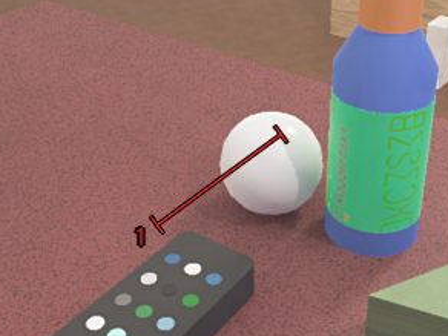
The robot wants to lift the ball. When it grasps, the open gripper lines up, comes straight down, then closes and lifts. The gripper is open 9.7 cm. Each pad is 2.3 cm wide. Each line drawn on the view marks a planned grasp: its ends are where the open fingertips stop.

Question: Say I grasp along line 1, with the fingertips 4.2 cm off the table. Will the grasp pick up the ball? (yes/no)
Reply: no
